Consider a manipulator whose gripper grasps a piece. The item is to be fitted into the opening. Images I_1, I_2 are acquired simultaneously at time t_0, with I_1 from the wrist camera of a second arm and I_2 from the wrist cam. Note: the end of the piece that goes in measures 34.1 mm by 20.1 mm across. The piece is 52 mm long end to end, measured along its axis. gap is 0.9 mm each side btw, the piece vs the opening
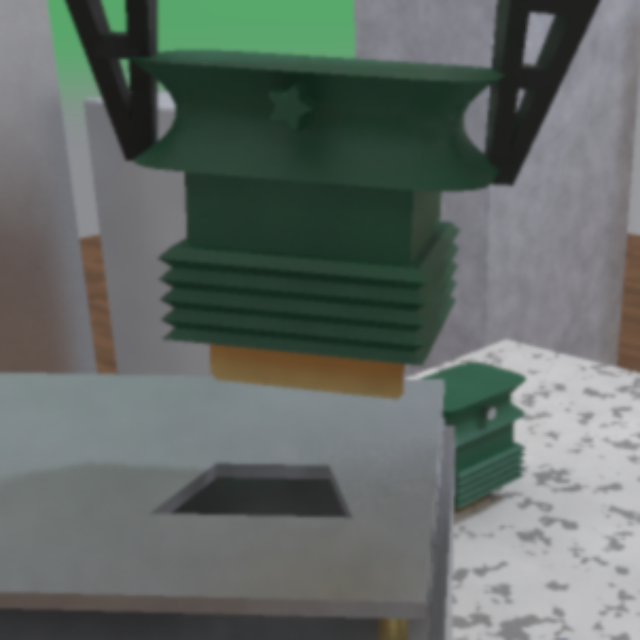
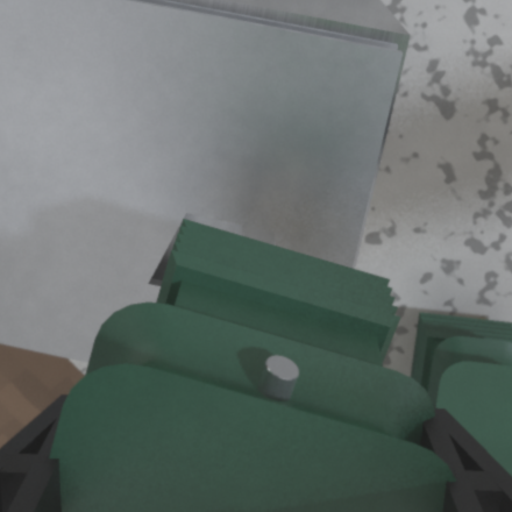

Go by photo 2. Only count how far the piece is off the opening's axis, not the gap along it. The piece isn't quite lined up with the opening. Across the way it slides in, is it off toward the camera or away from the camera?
toward

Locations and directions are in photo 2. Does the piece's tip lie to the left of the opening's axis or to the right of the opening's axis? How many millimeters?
Right, 11.2 mm

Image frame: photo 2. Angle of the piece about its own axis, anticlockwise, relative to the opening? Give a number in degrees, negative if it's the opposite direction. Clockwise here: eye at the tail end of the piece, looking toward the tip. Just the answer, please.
-7

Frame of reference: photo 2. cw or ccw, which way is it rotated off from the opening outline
cw
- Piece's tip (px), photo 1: (320, 371)
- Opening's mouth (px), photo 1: (262, 488)
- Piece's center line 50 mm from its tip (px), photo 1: (323, 80)
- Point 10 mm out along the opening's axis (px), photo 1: (258, 439)
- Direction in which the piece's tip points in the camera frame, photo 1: [-0.05, 0.91, 0.41]
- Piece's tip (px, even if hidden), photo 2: (260, 306)
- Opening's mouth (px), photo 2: (223, 260)
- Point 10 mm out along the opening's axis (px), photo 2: (216, 280)
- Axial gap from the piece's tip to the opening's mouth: 22.2 mm
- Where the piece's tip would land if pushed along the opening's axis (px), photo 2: (268, 258)
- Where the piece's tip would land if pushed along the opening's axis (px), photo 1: (324, 482)
